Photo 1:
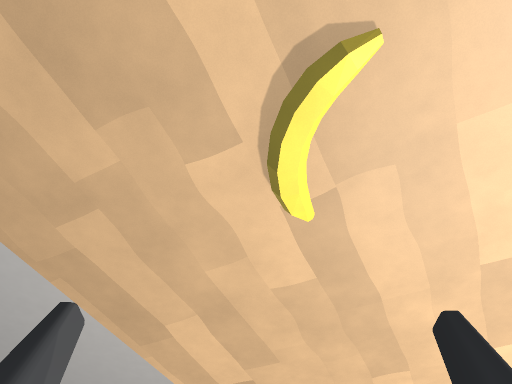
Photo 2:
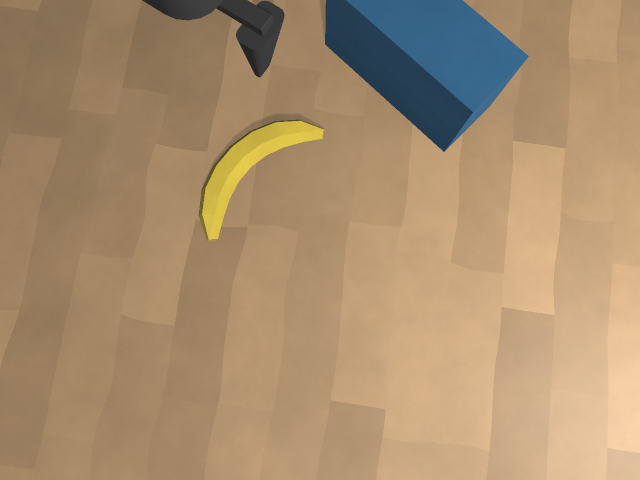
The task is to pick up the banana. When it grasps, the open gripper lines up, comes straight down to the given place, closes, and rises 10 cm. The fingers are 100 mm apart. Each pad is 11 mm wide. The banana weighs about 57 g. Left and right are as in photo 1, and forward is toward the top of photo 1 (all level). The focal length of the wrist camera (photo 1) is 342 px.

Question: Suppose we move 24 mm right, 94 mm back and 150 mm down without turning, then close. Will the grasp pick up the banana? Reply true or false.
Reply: false
